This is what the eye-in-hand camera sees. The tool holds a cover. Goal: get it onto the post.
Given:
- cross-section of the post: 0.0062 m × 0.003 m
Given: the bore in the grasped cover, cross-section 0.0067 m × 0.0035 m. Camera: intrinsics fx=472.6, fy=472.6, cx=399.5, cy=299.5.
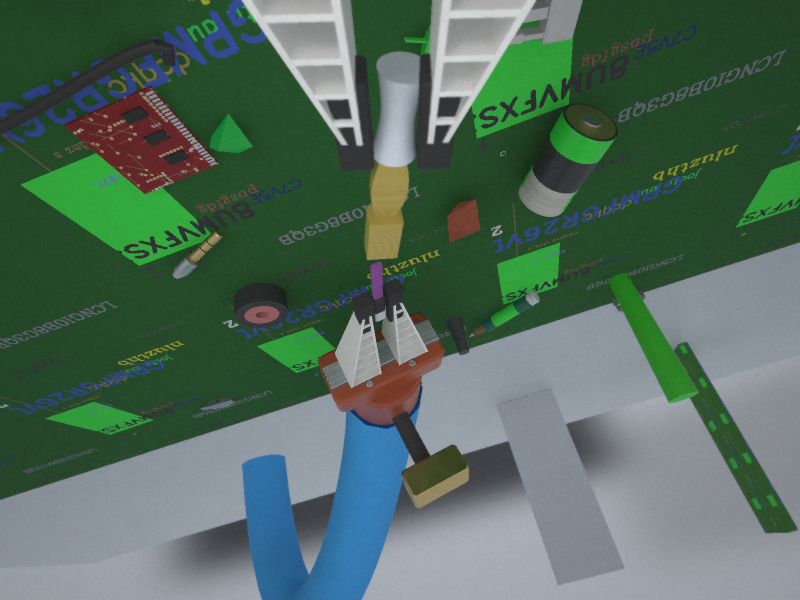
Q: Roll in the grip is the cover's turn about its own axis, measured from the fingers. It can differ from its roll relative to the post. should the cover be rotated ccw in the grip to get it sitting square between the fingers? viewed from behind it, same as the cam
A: no
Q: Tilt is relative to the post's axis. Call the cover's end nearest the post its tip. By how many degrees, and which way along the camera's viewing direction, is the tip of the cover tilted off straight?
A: 2° toward the camera
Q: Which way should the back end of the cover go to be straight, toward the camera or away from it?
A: Toward the camera, by 2°.
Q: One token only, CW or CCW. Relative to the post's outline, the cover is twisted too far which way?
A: CW
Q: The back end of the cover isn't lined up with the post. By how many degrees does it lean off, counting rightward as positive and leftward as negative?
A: +5°
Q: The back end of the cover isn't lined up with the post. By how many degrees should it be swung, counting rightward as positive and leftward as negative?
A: -5°
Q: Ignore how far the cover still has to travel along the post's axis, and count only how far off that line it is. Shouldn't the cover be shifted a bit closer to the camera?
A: No
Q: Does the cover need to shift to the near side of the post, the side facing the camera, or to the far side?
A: far
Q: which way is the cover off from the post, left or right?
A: right
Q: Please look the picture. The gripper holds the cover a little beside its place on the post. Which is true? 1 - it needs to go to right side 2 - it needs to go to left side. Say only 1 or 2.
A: 2
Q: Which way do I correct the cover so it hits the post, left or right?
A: left
